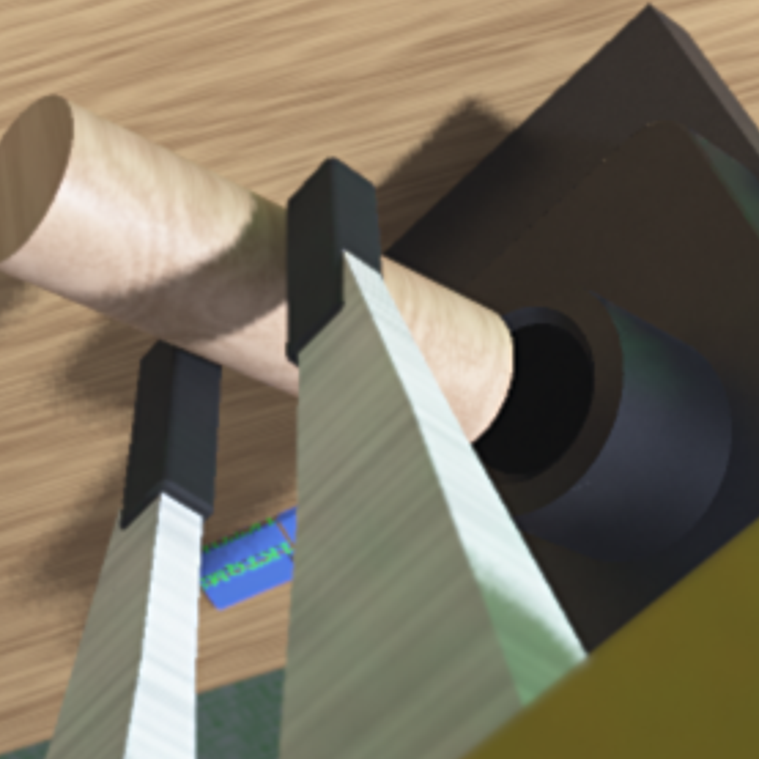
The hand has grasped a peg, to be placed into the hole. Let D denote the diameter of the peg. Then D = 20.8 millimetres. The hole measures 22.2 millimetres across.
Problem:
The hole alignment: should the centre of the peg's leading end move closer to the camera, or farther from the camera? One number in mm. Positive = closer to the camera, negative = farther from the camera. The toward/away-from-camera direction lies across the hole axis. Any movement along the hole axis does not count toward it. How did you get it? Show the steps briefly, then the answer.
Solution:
Tip at [454, 379], hole at [518, 394]
Gap along the axis ≈ 15.7 mm
Pushed straight in, it lands at [527, 412]
Its miss has a component of 16.4 px closer to the camera
Scale that way ≈ 5.44 px/mm
Offset = 16.4 / 5.44 = 3.0 mm
=> -3.0
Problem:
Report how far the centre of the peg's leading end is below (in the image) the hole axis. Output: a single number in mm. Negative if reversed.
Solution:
1.8
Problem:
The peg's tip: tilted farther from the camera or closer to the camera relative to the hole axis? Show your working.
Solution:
If it were straight, the peg would be seen about 44° from end-on
It's seen about 50° from end-on
Its back end leans 50 - 44 = 6° farther from the camera, so its tip points closer to the camera
=> Closer
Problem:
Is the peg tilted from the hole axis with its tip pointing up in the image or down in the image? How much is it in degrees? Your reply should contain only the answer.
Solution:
0 degrees
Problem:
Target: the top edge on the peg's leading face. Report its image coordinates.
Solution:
[487, 308]
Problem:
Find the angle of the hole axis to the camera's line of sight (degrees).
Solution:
42 degrees
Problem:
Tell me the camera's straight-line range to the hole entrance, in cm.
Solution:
24.3 cm
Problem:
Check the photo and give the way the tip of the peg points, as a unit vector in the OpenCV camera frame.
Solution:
[0.77, 0.38, 0.51]
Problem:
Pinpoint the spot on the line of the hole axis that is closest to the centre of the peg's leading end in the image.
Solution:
[445, 359]
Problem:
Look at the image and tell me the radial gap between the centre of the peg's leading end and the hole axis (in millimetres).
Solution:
3.5 mm
